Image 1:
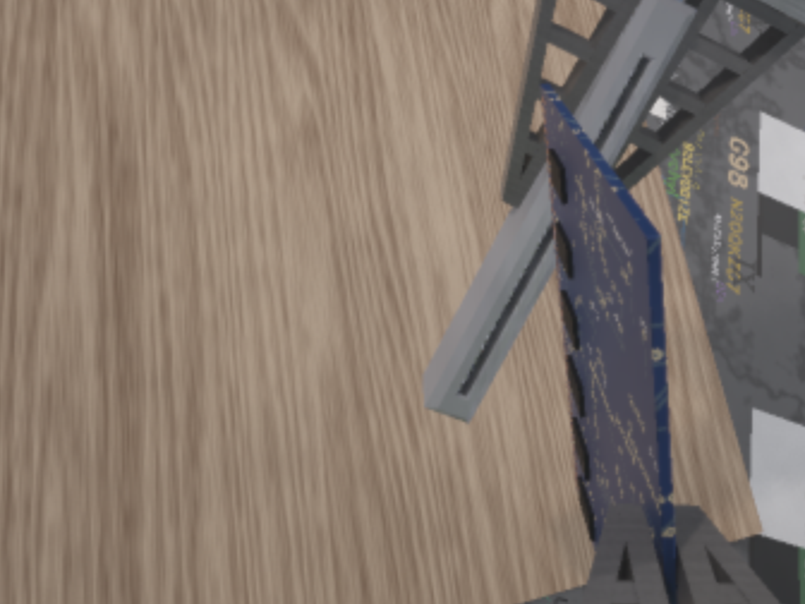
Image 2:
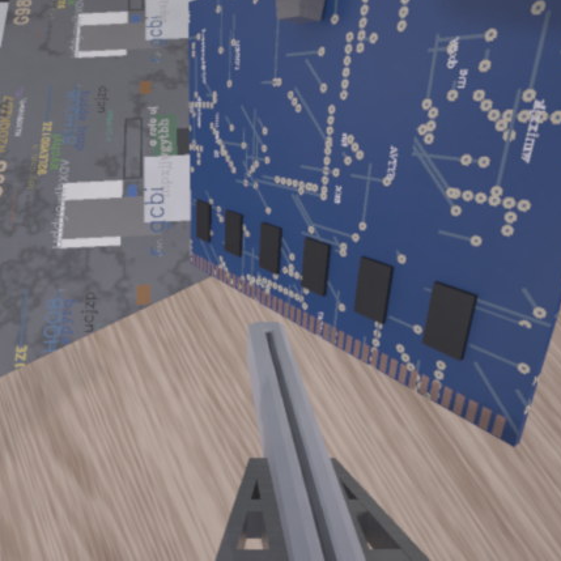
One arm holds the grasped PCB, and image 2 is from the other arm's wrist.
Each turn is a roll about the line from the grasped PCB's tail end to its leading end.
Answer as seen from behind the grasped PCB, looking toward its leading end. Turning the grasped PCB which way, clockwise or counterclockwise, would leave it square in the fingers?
Clockwise
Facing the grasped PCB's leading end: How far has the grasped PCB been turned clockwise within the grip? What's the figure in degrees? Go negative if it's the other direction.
7
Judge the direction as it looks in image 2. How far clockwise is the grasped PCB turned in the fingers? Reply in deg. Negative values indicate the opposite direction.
-7
